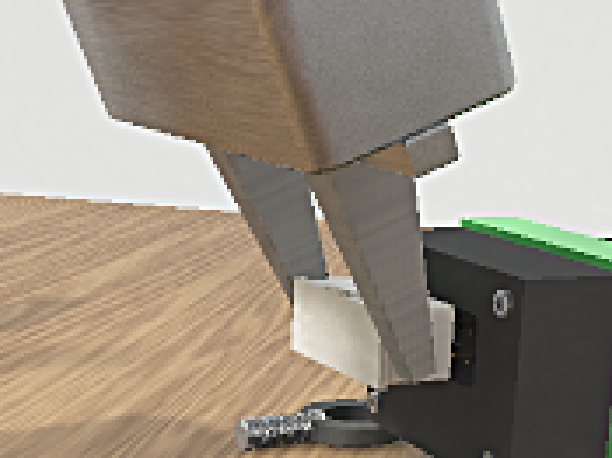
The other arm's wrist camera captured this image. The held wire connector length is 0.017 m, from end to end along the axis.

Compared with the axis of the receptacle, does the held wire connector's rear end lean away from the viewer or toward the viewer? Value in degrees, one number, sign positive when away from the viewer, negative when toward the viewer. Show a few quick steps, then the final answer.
Leading end at [407, 325]
10 mm back along its center line: [365, 328]
If it were straight, that would be at [363, 328]
The difference has a component of 1.2 px toward the viewer
At about 2.31 px/mm, that's 1.2 / 2.31 = 0.5 mm
Its rear end leans asin(0.5 / 10) = 3° that way, so its leading end points away from the viewer
So: -3

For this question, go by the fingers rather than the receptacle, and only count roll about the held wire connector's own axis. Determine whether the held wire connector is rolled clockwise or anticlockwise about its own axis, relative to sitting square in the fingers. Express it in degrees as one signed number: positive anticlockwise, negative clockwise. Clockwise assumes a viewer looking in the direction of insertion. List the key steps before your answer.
Across its leading end, its midline runs from [405, 360] to [409, 290]
Square in the fingers, that would run from [405, 360] to [409, 290]
So it's rolled about 0°
So: 0

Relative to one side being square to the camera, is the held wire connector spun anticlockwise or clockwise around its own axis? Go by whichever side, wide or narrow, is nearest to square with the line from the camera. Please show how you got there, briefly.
Across its leading end, its midline runs from [405, 360] to [409, 290]
Square to the camera, that would run from [410, 361] to [404, 289]
So it's rolled about 14° clockwise
So: Clockwise
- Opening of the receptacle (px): [432, 334]
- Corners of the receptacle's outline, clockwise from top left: [394, 283], [478, 315], [472, 390], [391, 351]
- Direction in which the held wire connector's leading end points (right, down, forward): [0.83, -0.15, 0.54]
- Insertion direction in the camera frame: [0.86, -0.14, 0.50]
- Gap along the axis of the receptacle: 6.0 mm
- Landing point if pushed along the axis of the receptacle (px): [432, 324]
